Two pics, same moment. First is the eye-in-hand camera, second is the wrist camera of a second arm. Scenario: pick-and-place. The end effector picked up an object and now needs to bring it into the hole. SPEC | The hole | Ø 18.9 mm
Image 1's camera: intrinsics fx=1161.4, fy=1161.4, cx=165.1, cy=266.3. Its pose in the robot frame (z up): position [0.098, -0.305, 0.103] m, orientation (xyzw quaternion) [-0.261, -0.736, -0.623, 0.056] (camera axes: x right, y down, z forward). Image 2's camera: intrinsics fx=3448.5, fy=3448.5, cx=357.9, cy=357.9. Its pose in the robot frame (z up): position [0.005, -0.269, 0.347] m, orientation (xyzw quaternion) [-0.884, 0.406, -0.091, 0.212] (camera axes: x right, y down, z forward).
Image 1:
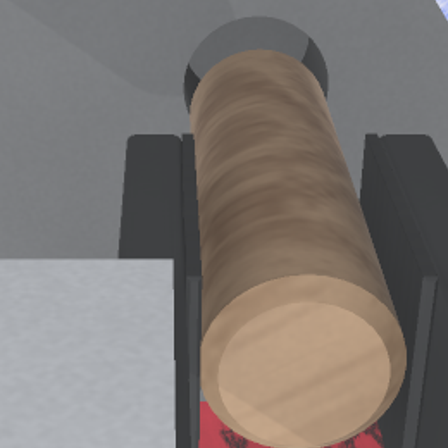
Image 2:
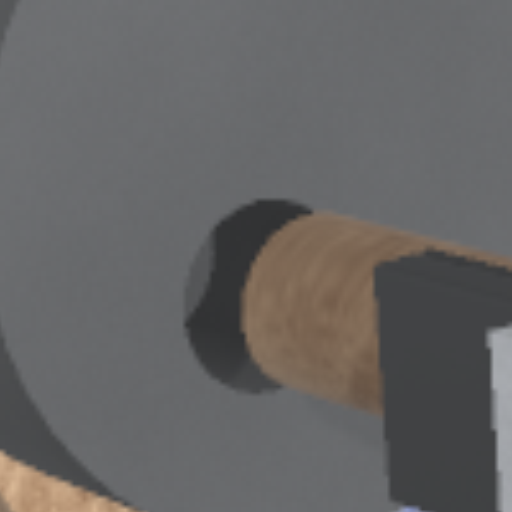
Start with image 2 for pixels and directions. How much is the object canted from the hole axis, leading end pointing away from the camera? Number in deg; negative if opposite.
0

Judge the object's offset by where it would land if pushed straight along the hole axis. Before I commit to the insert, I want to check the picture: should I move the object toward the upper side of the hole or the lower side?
Move it toward the lower side in the picture.

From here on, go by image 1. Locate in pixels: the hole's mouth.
[255, 87]

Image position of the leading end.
[257, 110]

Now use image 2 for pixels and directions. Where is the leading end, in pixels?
[306, 298]

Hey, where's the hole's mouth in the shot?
[266, 296]

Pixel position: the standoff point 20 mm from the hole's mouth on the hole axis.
[391, 333]

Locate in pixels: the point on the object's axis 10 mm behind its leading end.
[370, 317]

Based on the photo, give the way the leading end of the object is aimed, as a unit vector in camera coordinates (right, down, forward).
[-0.60, -0.18, 0.78]

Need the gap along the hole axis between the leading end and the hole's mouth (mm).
6.4

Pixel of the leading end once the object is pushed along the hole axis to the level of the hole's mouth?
[267, 287]

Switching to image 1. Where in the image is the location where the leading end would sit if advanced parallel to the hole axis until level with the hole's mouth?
[253, 93]

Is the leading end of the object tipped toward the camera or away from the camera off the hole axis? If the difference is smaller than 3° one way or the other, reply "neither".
neither
